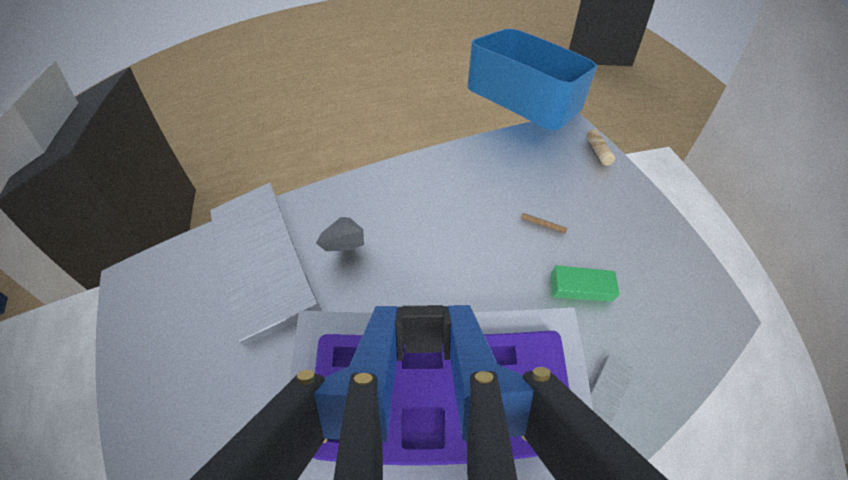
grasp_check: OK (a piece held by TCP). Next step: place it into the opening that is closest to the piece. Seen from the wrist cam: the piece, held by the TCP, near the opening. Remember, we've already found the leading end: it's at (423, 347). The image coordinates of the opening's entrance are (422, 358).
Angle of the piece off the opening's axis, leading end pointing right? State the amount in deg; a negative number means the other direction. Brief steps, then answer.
Leading end at (423, 347)
20 mm back along its center line: (422, 322)
If it were straight, that would be at (423, 332)
The difference has a component of 0.9 px left
At about 2.61 px/mm, that's 0.9 / 2.61 = 0.3 mm
Its top leans asin(0.3 / 20) = 1° that way, so its leading end points right
=> 1
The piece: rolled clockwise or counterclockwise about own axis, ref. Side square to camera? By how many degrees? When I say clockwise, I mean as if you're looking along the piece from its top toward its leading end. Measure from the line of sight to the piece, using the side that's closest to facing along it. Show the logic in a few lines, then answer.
Across its leading end, its midline runs from (406, 348) to (439, 347)
Square to the camera, that would run from (406, 348) to (439, 347)
So it's rolled about 0°
=> 0°
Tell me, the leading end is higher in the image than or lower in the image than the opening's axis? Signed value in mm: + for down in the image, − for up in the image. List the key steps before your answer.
Leading end at (423, 347), opening at (422, 358)
Gap along the axis ≈ 34.5 mm
Pushed straight in, it lands at (422, 366)
Its miss has a component of 8.5 px down in the image
Scale that way ≈ 1.8 px/mm
Offset = 8.5 / 1.8 = 4.7 mm
=> 4.7
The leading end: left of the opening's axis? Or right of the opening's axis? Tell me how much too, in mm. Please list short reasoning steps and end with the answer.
Leading end at (423, 347), opening at (422, 358)
Gap along the axis ≈ 34.5 mm
Pushed straight in, it lands at (422, 366)
Its miss has a component of 0.2 px right
Scale that way ≈ 1.9 px/mm
Offset = 0.2 / 1.9 = 0.1 mm
=> 0.1 mm right
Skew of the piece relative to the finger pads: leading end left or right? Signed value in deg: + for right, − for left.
0
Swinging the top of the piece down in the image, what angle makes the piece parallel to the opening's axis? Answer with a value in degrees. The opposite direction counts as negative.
13
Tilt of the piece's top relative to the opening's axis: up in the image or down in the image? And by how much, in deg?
13° up
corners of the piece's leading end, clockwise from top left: (406, 343), (439, 343), (440, 352), (406, 352)
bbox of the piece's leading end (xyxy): [406, 343, 440, 352]
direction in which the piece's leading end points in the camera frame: [0.01, 0.75, 0.67]
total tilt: 13°
